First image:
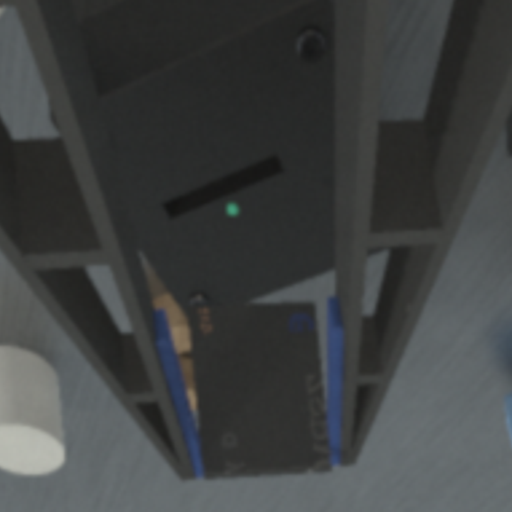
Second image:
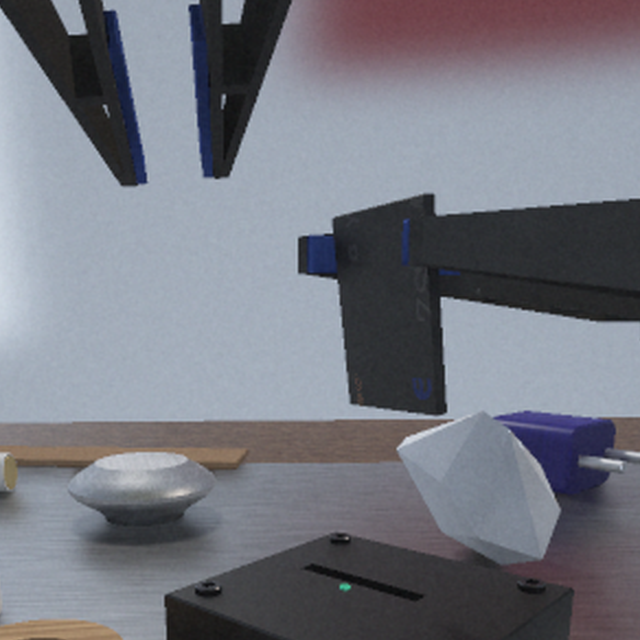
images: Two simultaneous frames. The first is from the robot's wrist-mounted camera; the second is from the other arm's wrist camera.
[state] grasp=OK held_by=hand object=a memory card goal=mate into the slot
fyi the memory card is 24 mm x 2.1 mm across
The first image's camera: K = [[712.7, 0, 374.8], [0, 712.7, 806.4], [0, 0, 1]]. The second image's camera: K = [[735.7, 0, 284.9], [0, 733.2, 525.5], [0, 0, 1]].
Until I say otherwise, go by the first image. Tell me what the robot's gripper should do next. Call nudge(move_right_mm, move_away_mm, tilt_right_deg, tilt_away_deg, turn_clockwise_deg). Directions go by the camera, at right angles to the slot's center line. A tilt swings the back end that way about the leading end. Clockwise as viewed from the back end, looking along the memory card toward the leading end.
nudge(-2.6, 4.4, 2, -7, -19)
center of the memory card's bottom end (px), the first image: (251, 306)
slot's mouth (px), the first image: (222, 187)
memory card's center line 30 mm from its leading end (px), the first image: (267, 463)
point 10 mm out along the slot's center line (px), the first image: (227, 231)
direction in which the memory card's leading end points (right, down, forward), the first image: [-0.10, -0.99, 0.02]
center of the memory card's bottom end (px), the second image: (394, 409)
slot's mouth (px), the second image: (360, 581)
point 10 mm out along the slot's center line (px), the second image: (361, 528)
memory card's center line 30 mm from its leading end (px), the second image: (379, 219)
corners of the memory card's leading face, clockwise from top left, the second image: (350, 404), (359, 402), (447, 413), (436, 416)
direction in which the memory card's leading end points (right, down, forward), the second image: [0.13, 0.94, 0.31]
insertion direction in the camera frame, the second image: [0.01, 0.96, 0.29]
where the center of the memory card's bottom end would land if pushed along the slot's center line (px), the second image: (388, 581)
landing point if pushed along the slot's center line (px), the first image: (232, 164)
